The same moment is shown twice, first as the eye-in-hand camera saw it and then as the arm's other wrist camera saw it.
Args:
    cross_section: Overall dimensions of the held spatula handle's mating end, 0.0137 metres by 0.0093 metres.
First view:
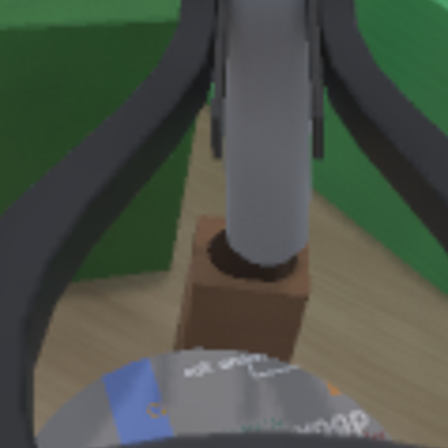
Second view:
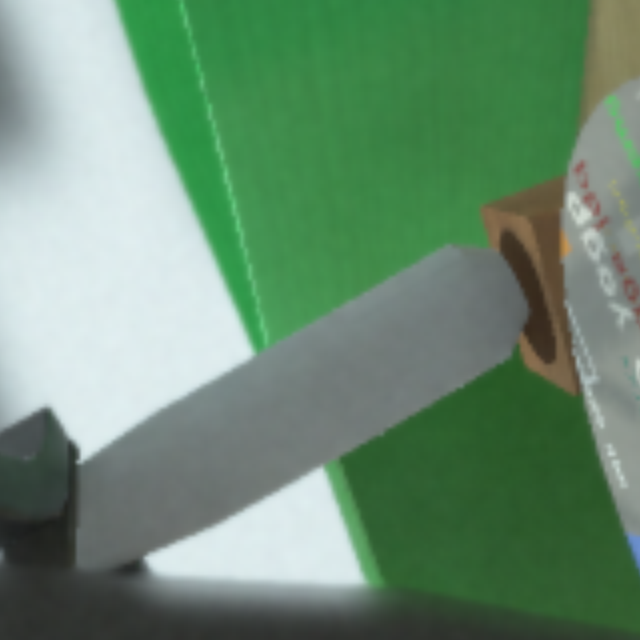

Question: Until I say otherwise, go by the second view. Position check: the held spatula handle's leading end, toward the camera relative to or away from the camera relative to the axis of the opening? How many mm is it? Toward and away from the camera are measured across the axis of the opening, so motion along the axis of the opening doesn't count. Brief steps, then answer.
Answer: The second view: leading end at (510, 282), opening at (527, 297)
The first view: leading end at (267, 251), opening at (252, 254)
Let g be the gap along the axis, d the offset away from the second view's camera, and s the offset downward in the second view
s ≈ -2.2 mm
In the second view it looks 1.1 mm out along the axis: 0.95 g + 0.31 d = 1.1
In the first view it looks 1.1 mm out along the axis: 0.67 g + 0.67 d - 0.32 s = 1.1
Solving: g = 1.4 mm, d = -0.8 mm
Final answer: toward, 0.8 mm
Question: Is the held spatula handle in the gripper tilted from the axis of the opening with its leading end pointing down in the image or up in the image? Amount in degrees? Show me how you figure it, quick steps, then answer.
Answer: Leading end at (510, 282)
30 mm back along its center line: (264, 425)
If it were straight, that would be at (246, 383)
The difference has a component of 45.1 px down in the image
At about 9.7 px/mm, that's 45.1 / 9.7 = 4.6 mm
Its rear end leans asin(4.6 / 30) = 9° that way, so its leading end points up in the image
Final answer: up, 9°
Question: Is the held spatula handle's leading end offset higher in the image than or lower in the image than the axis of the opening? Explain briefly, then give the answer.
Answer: Leading end at (510, 282), opening at (527, 297)
Gap along the axis ≈ 1.5 mm
Pushed straight in, it lands at (522, 277)
Its miss has a component of 20.6 px up in the image
Scale that way ≈ 9.45 px/mm
Offset = 20.6 / 9.45 = 2.2 mm
Final answer: higher
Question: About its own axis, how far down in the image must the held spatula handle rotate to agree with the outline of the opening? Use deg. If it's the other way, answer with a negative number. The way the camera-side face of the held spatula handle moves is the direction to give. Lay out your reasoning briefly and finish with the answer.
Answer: Across its leading end, its midline runs from (494, 248) to (525, 315)
Matched to the opening, that would run from (494, 248) to (525, 315)
So it's rolled about 0°
Final answer: 0
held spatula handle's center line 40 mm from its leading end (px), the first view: (267, 66)
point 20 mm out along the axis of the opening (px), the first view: (272, 169)
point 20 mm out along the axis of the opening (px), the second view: (356, 364)
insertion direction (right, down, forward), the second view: [0.94, -0.35, -0.04]
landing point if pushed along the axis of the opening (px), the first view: (266, 257)
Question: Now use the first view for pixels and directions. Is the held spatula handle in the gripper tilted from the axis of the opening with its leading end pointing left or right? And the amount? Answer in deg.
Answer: right, 9°
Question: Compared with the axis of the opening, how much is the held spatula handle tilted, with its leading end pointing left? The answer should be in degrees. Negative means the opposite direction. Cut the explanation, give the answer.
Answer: -9
